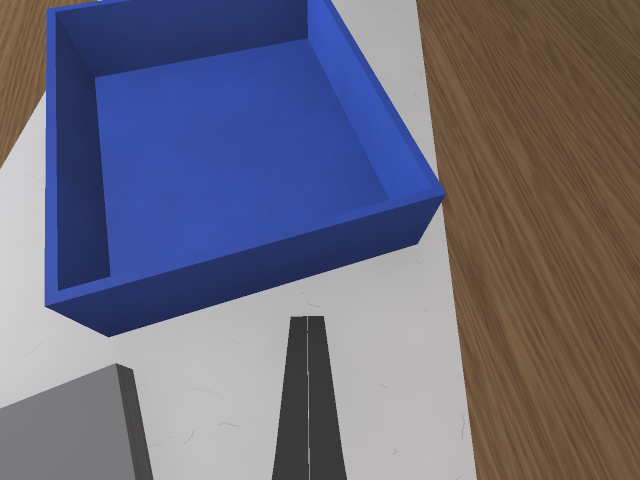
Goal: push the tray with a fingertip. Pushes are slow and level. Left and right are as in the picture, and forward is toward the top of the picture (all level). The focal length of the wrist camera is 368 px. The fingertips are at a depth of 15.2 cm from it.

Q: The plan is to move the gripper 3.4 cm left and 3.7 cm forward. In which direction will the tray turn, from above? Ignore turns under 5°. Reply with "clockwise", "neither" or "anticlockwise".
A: clockwise
